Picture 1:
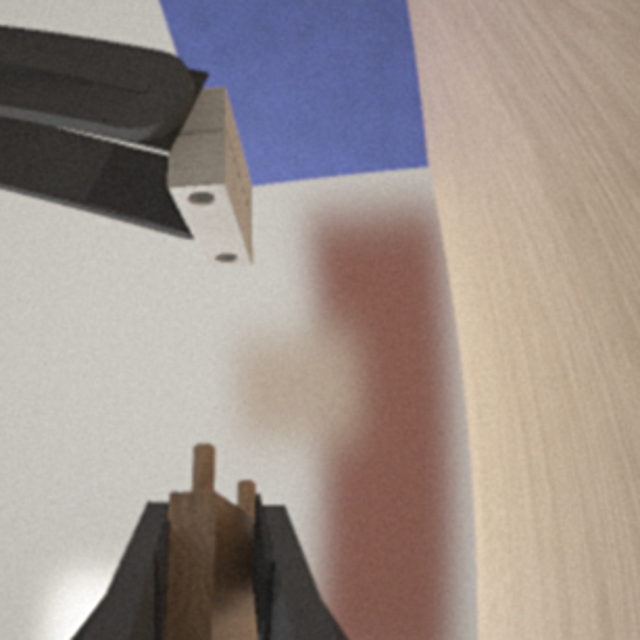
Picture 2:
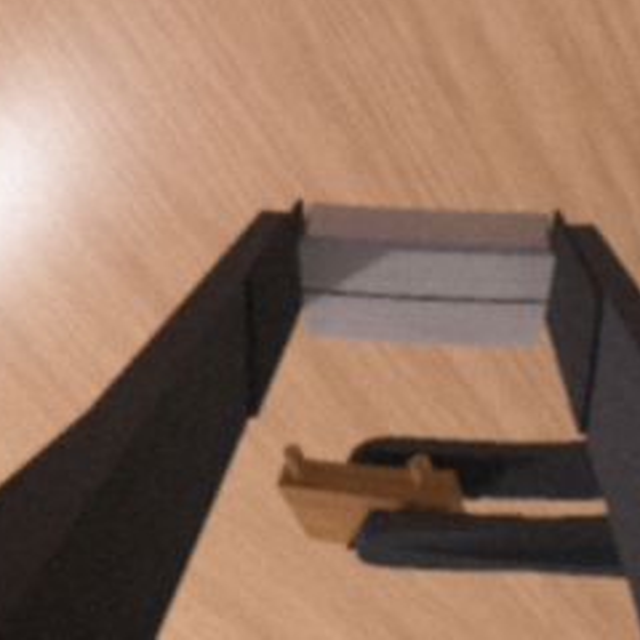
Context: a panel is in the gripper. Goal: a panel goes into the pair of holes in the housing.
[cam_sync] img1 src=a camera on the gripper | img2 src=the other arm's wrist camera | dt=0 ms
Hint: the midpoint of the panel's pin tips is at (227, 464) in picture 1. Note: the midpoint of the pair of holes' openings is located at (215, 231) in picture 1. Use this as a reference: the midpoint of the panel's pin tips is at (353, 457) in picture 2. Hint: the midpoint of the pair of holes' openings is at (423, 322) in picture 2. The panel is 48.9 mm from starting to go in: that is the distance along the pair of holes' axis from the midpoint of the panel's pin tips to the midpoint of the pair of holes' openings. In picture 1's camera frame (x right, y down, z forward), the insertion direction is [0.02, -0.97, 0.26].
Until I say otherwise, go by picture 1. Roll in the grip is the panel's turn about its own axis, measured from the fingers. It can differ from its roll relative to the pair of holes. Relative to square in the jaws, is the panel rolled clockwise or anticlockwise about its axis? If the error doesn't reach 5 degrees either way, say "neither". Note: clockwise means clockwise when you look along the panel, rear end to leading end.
anticlockwise
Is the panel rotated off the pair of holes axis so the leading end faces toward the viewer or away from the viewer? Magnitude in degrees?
away, 12 degrees
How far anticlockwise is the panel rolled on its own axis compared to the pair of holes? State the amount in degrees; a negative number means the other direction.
8
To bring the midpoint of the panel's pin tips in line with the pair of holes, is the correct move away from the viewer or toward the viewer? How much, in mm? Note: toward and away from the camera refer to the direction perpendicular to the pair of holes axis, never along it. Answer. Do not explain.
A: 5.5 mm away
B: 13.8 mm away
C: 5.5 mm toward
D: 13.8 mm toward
D
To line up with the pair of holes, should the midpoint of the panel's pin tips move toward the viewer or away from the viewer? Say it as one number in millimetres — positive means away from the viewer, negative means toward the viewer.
-13.8
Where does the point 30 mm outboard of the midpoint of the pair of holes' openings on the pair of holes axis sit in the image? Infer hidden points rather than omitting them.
(214, 366)
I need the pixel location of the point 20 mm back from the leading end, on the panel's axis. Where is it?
(225, 555)
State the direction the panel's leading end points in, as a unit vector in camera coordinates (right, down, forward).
[0.04, -0.89, 0.45]
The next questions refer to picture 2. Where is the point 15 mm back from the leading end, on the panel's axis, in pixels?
(367, 488)
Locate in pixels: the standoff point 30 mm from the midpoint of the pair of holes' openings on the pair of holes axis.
(418, 416)
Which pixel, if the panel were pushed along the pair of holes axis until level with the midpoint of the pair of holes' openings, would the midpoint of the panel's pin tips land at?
(347, 315)
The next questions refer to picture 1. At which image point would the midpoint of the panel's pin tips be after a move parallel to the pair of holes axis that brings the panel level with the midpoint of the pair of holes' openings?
(229, 256)
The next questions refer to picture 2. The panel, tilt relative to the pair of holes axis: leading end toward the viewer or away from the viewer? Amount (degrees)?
toward, 1 degree
